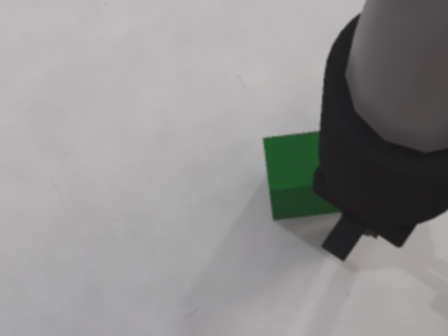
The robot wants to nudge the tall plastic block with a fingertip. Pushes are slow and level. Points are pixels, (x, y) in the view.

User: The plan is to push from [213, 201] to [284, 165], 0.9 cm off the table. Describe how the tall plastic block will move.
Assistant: It slides, and turns clockwise by about 40° (seen from above).

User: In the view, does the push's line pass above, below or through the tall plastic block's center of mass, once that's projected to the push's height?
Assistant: Above it

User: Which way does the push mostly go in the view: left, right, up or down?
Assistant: right
